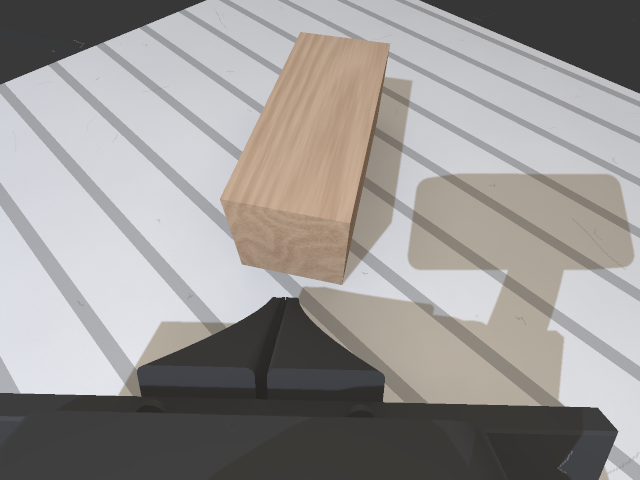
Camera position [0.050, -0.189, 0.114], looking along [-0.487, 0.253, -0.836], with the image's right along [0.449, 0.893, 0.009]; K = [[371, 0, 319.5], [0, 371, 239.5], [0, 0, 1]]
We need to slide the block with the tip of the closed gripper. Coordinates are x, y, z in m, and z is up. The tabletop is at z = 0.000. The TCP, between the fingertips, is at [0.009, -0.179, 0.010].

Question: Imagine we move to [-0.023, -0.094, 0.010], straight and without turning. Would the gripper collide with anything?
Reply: Yes.

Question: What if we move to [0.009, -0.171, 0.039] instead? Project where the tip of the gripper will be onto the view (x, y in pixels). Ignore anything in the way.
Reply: [306, 257]

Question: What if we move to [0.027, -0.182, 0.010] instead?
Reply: [302, 379]

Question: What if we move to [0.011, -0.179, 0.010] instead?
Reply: [288, 324]
